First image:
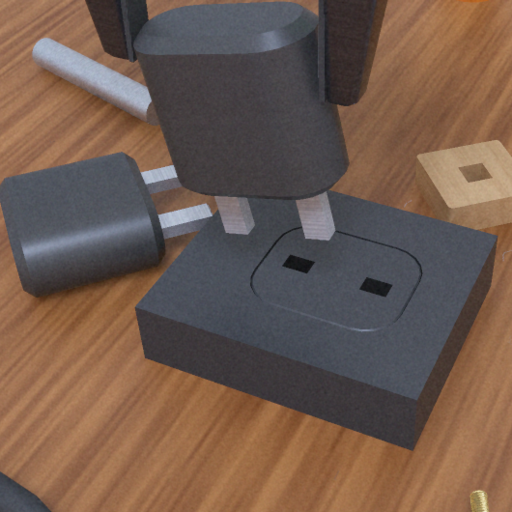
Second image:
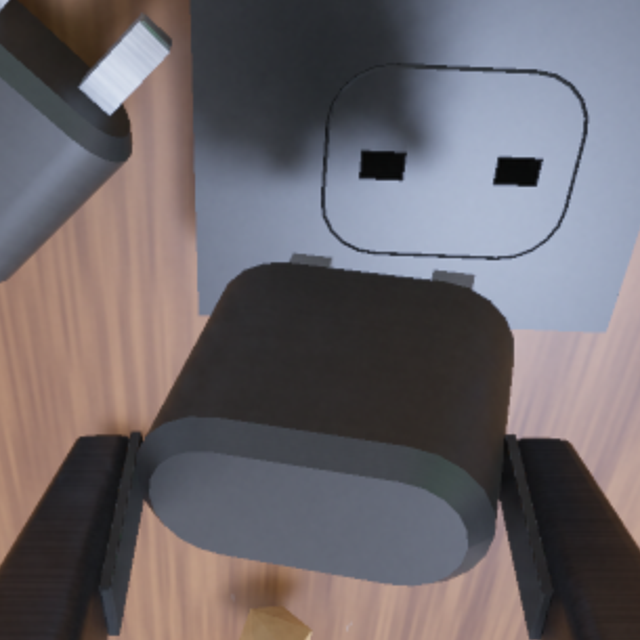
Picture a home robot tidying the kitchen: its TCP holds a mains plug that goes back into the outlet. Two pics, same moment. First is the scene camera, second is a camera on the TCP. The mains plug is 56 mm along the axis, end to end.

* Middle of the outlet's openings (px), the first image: [336, 275]
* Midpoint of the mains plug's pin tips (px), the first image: [280, 233]
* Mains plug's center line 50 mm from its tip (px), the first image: [227, 43]
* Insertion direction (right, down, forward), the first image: [0.00, 0.75, 0.67]
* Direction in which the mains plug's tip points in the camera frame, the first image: [0.19, 0.80, 0.57]
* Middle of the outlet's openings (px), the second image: [450, 168]
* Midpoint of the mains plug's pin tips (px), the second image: [382, 273]
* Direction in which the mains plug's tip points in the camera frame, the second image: [0.24, -0.65, 0.73]
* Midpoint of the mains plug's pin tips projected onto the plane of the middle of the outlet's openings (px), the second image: [376, 216]
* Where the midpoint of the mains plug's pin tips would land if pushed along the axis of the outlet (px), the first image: [283, 285]
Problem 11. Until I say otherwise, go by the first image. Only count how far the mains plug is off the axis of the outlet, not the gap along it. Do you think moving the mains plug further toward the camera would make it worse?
Yes
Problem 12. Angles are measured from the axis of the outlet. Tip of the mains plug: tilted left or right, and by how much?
Right by 11°
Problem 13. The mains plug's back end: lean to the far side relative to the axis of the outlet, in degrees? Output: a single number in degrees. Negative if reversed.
7
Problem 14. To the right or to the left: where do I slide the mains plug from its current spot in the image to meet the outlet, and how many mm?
To the right, 14 mm
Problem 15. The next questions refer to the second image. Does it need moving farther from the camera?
No.
